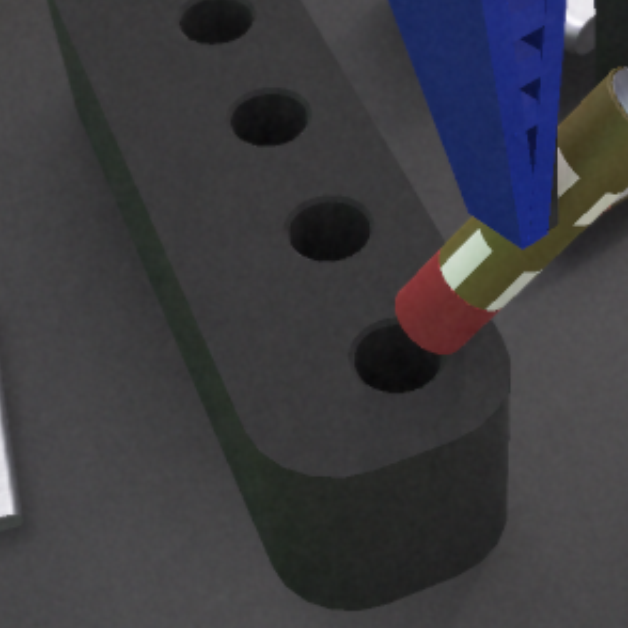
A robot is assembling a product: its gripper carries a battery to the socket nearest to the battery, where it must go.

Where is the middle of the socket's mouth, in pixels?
[397, 355]
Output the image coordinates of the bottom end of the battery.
[428, 321]
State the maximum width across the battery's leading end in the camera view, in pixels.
80 px
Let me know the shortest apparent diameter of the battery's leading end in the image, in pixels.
51 px
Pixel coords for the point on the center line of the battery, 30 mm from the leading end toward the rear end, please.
[570, 179]
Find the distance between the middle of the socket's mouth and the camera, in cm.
19.7 cm
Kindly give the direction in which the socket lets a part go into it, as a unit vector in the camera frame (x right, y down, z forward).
[-0.02, 0.64, 0.77]
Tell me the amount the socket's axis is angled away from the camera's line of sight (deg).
38°
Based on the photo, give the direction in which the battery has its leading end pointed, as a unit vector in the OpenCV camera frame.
[-0.58, 0.54, 0.61]
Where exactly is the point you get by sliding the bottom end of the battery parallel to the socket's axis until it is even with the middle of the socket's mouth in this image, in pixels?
[429, 335]
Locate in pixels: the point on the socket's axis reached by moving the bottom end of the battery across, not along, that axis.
[396, 341]
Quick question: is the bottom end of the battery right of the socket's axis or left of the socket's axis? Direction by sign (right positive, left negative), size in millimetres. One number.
4
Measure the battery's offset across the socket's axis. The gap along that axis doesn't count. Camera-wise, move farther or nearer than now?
Nearer
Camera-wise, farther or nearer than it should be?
Farther
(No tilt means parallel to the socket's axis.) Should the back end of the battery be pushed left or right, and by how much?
Left, 34°
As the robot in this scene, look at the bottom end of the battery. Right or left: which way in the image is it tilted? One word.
left
